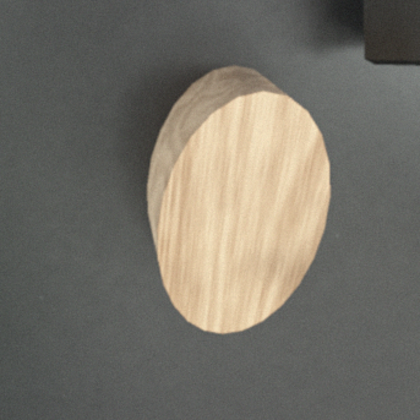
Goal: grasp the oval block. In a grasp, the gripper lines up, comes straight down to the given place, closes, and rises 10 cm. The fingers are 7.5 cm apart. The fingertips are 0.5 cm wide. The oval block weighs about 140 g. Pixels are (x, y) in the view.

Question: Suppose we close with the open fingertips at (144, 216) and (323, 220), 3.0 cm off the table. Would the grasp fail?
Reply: No.
